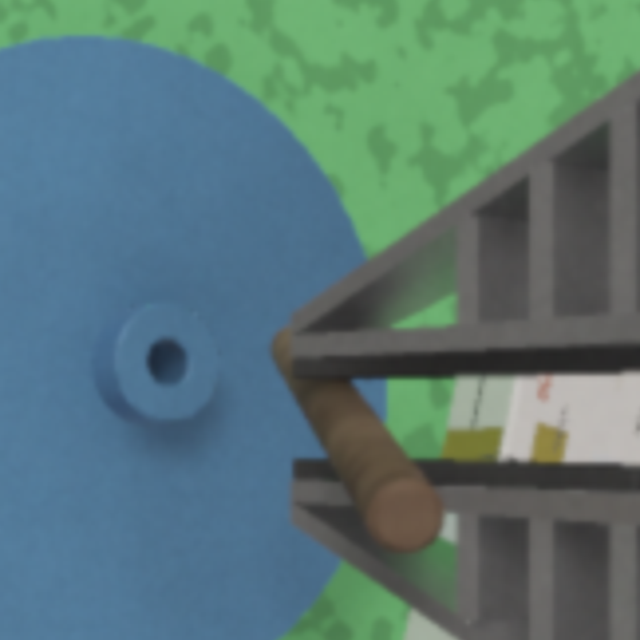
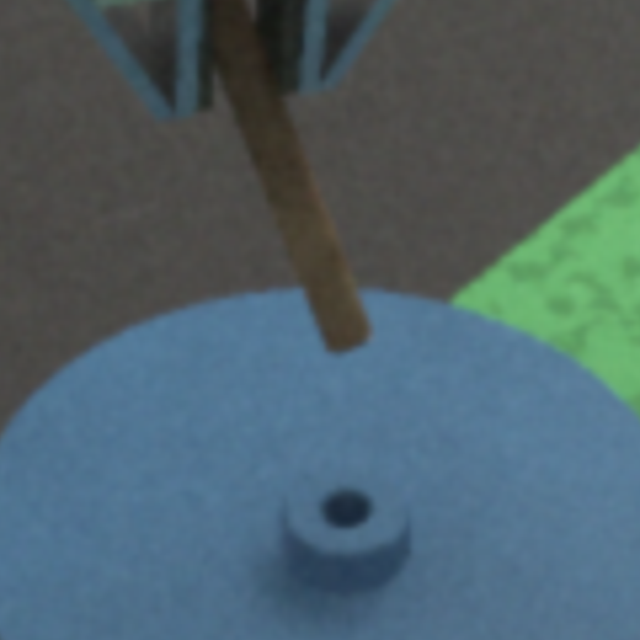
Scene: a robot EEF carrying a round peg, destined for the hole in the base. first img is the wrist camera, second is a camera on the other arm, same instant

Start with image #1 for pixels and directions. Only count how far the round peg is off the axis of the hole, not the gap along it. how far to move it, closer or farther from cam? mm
closer, 0.8 mm

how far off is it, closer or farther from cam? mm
farther, 0.8 mm

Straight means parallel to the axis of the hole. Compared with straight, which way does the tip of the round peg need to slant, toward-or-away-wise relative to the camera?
Toward the camera

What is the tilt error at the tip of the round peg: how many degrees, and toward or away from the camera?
30° away from the camera

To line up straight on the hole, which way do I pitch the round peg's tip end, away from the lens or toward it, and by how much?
Toward the lens, 30°

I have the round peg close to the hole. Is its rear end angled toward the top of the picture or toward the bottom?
Bottom
